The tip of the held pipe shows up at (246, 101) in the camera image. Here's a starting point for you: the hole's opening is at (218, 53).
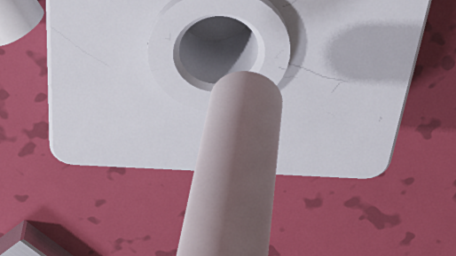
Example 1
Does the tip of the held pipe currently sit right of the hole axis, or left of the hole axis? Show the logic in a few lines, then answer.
Leading end at (246, 101), hole at (218, 53)
Gap along the axis ≈ 18.2 mm
Pushed straight in, it lands at (241, 57)
Its miss has a component of 22.1 px right
Scale that way ≈ 4.26 px/mm
Offset = 22.1 / 4.26 = 5.2 mm
Final answer: right
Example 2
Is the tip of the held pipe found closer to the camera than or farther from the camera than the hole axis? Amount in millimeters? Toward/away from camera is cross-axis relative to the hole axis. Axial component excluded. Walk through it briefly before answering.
Leading end at (246, 101), hole at (218, 53)
Gap along the axis ≈ 18.2 mm
Pushed straight in, it lands at (241, 57)
Its miss has a component of 6.0 px farther from the camera
Scale that way ≈ 3.61 px/mm
Offset = 6.0 / 3.61 = 1.7 mm
Final answer: farther, 1.7 mm
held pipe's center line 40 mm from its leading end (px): (227, 224)
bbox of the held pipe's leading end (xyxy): [210, 70, 282, 130]
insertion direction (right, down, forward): [0.00, -0.58, 0.82]
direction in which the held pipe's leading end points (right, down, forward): [0.15, -0.58, 0.80]
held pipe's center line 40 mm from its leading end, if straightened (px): (259, 224)
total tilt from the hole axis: 9 degrees
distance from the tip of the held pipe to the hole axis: 5.4 mm
